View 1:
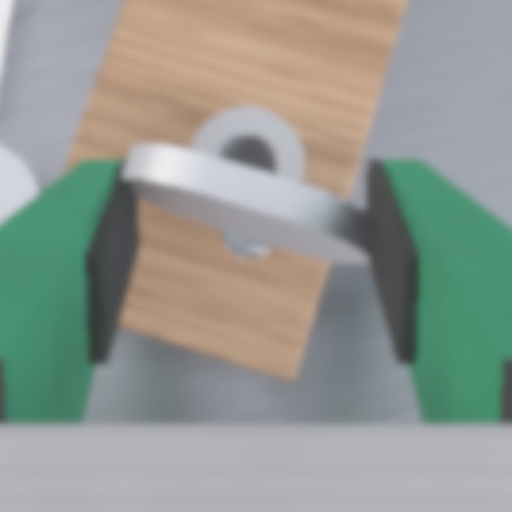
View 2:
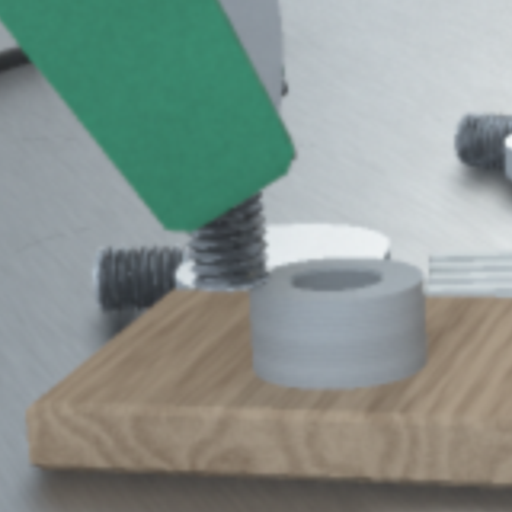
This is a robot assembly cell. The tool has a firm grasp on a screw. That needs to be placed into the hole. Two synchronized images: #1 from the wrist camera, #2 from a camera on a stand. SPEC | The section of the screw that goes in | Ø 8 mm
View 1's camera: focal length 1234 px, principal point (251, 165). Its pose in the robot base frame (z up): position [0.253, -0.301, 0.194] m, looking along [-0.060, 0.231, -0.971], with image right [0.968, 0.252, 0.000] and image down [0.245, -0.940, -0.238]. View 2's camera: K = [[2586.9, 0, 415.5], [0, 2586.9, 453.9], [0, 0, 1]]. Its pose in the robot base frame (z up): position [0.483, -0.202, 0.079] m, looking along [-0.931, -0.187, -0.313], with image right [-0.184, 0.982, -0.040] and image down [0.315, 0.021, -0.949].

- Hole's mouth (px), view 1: (246, 163)
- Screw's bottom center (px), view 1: (248, 231)
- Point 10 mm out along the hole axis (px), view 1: (246, 146)
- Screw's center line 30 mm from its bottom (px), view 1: (249, 193)
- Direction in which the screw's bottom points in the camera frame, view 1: [0.00, 0.21, 0.98]
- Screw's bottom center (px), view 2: (231, 282)
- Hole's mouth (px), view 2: (336, 278)
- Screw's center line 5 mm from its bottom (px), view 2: (226, 233)
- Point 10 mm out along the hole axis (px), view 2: (331, 179)
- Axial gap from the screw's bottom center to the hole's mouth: 0 mm
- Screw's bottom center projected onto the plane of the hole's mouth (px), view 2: (231, 285)
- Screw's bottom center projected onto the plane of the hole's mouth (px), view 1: (248, 232)
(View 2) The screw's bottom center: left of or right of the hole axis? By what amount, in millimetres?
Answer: Left, 10 mm
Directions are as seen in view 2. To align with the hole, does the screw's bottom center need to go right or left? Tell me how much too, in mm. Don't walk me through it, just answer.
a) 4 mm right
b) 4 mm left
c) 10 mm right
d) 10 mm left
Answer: c
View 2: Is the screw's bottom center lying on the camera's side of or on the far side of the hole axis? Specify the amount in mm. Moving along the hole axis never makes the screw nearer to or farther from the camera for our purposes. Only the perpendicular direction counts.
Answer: 0 mm
